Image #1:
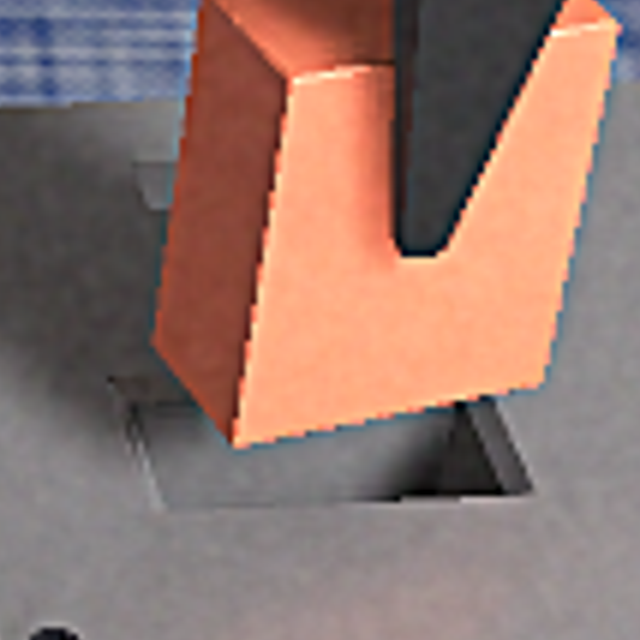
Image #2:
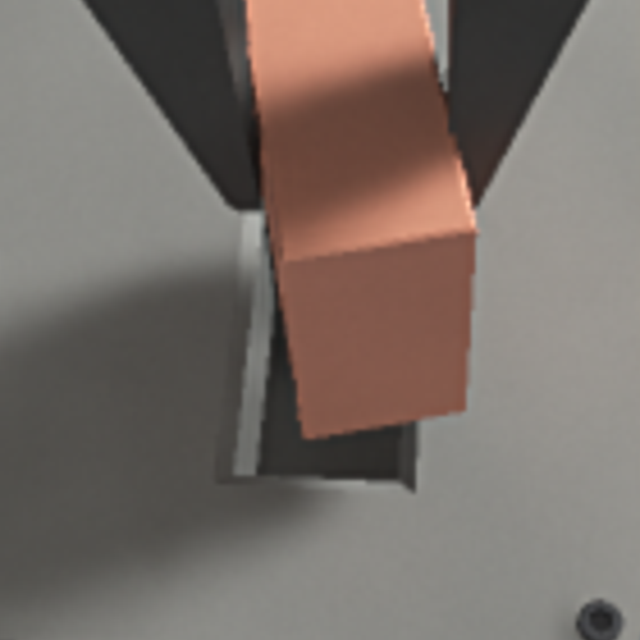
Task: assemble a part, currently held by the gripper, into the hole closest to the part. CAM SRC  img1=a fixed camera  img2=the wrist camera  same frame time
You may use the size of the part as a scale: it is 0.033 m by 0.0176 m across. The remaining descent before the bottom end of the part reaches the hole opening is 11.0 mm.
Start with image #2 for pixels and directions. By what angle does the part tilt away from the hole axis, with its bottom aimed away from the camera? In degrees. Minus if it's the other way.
0
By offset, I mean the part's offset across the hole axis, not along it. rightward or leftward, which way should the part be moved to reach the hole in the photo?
leftward
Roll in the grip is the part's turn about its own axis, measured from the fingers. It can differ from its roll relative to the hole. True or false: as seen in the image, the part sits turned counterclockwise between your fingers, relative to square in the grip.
True
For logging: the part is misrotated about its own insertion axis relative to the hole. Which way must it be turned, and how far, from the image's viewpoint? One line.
clockwise 14 degrees
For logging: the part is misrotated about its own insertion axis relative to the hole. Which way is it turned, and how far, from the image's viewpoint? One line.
counterclockwise 14 degrees
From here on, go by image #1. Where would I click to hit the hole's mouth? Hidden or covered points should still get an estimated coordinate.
(318,434)
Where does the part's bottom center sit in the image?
(345,367)
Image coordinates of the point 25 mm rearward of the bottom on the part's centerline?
(384,145)
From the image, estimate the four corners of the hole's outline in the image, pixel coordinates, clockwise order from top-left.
(130,387), (461,372), (511,482), (169,499)
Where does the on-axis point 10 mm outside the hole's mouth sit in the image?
(332,351)
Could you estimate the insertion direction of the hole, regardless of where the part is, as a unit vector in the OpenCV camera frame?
[-0.01, 0.74, 0.67]
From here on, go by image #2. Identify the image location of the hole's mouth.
(327,335)
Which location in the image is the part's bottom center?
(359,292)
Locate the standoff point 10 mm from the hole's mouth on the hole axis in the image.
(323,296)
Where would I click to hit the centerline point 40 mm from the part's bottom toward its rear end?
(348,93)
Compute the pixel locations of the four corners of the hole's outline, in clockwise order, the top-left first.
(262,206), (415,213), (398,476), (232,467)
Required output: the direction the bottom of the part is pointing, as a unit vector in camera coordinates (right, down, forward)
[0.00, 0.51, 0.86]
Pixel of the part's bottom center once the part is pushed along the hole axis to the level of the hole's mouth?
(361,336)
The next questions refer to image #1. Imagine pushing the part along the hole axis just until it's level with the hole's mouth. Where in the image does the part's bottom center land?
(329,458)
